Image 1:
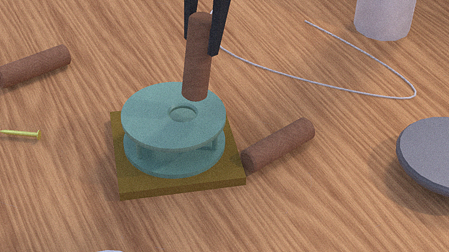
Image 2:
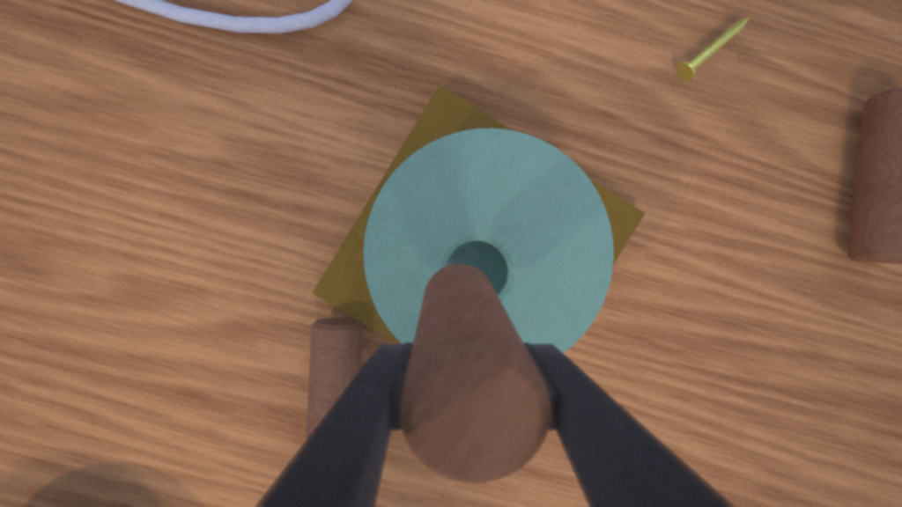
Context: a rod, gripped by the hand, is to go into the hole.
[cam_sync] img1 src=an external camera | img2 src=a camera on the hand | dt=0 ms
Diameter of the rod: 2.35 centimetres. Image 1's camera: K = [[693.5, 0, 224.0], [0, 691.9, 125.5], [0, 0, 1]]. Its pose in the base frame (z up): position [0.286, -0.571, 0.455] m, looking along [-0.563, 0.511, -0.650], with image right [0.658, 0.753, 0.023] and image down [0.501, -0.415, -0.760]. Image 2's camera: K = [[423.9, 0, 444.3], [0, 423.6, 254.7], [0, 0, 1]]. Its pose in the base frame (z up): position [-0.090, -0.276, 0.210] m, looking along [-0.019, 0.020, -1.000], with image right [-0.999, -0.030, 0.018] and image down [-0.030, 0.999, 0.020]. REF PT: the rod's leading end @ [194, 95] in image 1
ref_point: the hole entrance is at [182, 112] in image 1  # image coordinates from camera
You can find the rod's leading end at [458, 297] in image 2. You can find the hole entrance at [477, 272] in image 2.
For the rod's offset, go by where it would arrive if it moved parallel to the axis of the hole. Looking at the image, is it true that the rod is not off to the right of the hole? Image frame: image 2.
Yes
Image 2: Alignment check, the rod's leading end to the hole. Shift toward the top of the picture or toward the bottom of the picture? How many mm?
7.0 mm up
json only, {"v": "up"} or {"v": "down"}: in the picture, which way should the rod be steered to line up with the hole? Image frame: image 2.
{"v": "up"}
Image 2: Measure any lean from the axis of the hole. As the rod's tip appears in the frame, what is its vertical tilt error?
Tip tilted up
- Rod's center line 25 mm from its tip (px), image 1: [196, 72]
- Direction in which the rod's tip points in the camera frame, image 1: [-0.12, 0.79, 0.60]
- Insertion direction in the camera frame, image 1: [-0.02, 0.76, 0.65]
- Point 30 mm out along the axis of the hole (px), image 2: [486, 278]
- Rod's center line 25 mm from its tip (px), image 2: [461, 318]
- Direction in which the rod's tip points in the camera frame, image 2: [0.00, -0.13, 0.99]
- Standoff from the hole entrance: 21.2 mm
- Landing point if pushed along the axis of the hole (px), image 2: [456, 290]
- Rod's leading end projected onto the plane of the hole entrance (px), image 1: [194, 113]
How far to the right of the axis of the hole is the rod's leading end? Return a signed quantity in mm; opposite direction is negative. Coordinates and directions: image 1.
+10.7
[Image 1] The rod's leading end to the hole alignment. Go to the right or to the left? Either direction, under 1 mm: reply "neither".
Left
